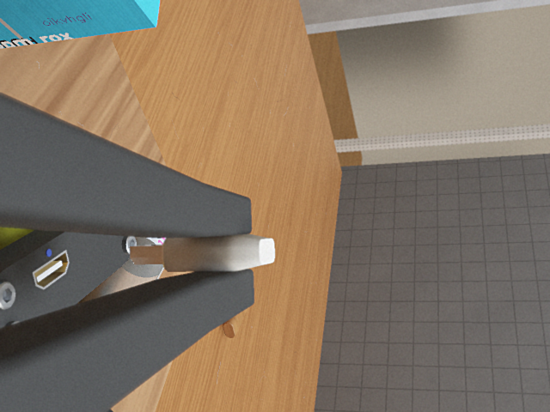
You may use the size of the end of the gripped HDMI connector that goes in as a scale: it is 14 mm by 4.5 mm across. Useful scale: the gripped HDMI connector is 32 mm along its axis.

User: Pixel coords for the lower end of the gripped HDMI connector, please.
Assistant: (143, 254)

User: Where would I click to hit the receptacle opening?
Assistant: (52, 271)

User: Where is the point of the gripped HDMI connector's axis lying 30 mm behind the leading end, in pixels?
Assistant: (258, 251)

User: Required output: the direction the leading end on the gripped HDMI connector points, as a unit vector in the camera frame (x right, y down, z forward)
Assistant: [-0.96, 0.04, 0.28]

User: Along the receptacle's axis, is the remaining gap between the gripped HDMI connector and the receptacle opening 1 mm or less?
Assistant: no

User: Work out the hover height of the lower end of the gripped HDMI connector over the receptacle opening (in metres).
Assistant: 0.0290 m

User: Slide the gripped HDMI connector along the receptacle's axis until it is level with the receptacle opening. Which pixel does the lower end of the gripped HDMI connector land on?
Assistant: (43, 256)

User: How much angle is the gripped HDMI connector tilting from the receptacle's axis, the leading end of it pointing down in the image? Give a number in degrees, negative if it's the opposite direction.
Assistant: 0

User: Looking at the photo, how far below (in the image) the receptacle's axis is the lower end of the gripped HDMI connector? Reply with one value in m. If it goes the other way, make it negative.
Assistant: -0.0038

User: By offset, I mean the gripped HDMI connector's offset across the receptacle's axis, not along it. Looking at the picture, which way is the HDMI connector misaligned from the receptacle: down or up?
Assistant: Up

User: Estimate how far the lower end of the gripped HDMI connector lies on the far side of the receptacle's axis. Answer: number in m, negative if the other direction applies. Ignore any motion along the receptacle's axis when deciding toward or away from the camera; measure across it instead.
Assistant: -0.0038

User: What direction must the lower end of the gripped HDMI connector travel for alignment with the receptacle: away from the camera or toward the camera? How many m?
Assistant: away, 0.0038 m

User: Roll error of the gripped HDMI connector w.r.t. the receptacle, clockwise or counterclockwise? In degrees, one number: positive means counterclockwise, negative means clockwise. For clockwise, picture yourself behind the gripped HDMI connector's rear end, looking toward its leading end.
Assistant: -19
